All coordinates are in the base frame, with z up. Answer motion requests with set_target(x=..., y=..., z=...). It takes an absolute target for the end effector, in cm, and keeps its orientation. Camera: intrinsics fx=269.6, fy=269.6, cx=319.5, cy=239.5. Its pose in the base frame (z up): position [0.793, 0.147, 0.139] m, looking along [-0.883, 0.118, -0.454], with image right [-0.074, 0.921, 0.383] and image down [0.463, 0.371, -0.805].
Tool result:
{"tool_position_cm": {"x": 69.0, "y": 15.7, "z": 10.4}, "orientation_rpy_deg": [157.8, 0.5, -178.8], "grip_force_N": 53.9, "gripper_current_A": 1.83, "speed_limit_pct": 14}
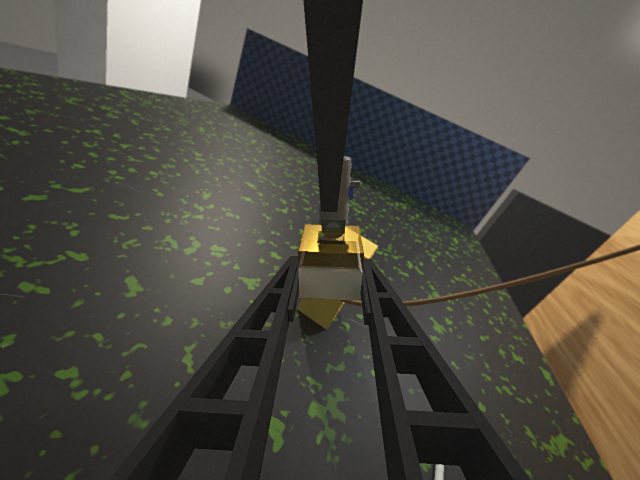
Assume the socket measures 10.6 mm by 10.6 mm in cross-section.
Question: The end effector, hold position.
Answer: set_target(x=69.0, y=15.7, z=10.4)
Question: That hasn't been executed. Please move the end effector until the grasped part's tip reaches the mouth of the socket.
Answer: set_target(x=69.1, y=15.6, z=10.4)
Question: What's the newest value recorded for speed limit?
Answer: 14%
